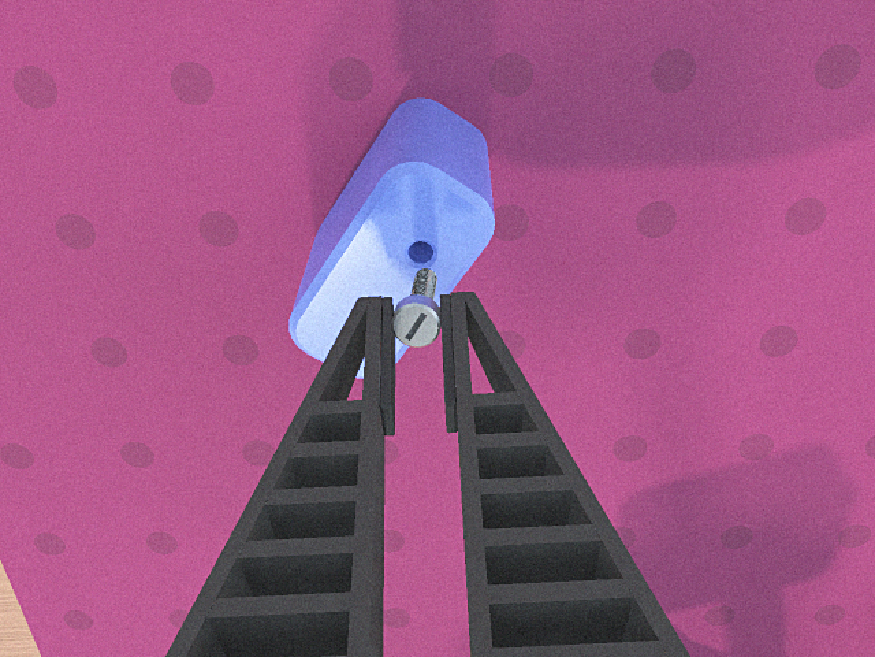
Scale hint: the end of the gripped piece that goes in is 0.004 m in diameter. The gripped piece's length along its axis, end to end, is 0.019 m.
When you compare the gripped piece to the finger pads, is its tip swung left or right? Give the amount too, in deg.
5 deg right
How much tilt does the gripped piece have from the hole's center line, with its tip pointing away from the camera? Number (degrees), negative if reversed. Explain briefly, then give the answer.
If it were straight, the gripped piece would be seen about 28° from end-on
It's seen about 24° from end-on
Its tail end leans 28 - 24 = 4° towards the camera, so its tip points away from the camera
Answer: 4
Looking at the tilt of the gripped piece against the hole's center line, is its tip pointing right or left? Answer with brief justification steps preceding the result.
Tip at (426,278)
10 mm back along its center line: (420,302)
If it were straight, that would be at (424,307)
The difference has a component of 3.8 px left
At about 6.15 px/mm, that's 3.8 / 6.15 = 0.6 mm
Its tail end leans asin(0.6 / 10) = 3° that way, so its tip points right
Answer: Right
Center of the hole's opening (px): (420,254)
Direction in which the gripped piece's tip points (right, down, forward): [0.07, -0.45, 0.89]
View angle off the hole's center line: 27 deg
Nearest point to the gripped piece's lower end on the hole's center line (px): (419,263)
